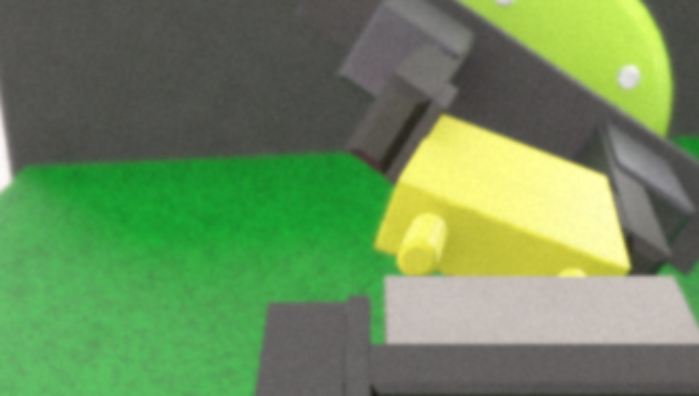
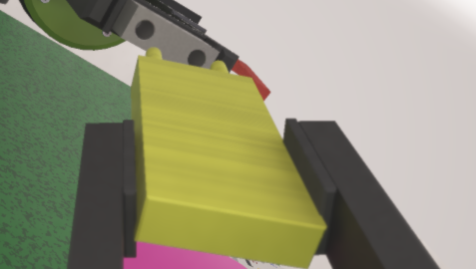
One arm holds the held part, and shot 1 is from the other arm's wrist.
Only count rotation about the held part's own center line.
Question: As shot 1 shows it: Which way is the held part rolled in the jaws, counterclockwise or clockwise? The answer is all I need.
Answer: Counterclockwise
